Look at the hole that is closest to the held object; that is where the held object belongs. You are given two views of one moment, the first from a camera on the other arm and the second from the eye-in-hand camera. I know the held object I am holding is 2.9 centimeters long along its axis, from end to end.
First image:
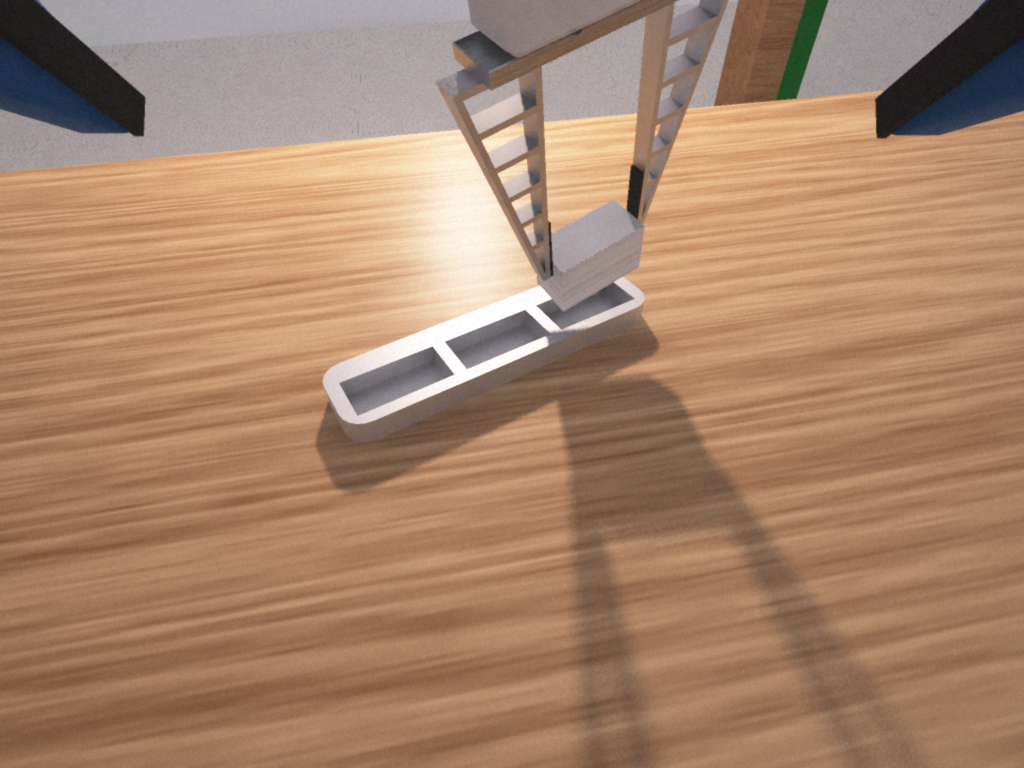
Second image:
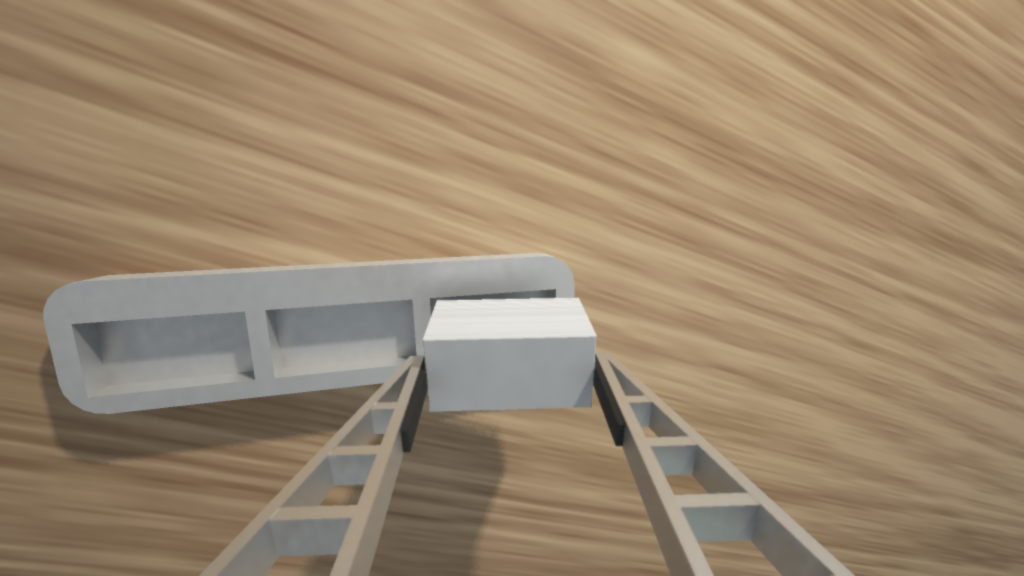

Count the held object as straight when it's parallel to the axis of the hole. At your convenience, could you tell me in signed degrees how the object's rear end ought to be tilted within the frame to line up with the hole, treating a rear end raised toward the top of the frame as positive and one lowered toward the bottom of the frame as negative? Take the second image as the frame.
+10°
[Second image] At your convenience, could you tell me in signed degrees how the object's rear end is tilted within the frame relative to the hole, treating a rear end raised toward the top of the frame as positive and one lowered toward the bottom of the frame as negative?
-10°
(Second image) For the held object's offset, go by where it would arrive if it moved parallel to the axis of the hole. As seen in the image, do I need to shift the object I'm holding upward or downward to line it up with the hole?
downward
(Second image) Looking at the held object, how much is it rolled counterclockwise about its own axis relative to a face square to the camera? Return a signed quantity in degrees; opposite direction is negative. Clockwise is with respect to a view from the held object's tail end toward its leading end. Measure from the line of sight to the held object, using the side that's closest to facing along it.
-2
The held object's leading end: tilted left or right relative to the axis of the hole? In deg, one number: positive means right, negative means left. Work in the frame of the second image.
11
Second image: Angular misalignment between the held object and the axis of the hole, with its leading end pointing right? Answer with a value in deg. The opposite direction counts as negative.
11
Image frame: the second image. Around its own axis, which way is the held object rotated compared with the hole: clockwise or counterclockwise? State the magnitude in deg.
0 degrees
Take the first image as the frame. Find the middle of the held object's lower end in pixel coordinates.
[587, 275]
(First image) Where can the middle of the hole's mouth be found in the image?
[585, 302]
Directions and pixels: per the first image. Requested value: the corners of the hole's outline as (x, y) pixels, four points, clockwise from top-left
[535, 305], [606, 276], [635, 298], [561, 329]
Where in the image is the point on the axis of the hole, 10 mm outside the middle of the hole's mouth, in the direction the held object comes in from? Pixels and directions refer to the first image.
[586, 286]
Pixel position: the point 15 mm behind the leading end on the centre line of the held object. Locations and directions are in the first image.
[588, 255]
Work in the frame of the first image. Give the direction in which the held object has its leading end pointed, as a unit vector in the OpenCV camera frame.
[0.10, 0.50, 0.86]
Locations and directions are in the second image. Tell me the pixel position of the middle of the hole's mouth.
[496, 324]
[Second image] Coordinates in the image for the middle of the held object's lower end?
[508, 330]
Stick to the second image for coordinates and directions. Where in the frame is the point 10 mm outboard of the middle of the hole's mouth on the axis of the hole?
[501, 331]
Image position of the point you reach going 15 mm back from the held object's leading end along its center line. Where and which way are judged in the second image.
[509, 351]
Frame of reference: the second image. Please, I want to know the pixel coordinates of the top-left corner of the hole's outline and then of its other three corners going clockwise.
[429, 298], [556, 289], [556, 348], [433, 361]
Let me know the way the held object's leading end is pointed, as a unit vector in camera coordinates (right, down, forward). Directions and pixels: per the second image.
[-0.03, -0.35, 0.94]
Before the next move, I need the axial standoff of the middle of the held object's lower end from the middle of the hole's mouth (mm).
15.7
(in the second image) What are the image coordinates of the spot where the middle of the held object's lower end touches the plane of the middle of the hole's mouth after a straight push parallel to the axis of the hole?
[499, 319]
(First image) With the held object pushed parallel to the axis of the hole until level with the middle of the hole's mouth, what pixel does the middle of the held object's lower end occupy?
[585, 299]
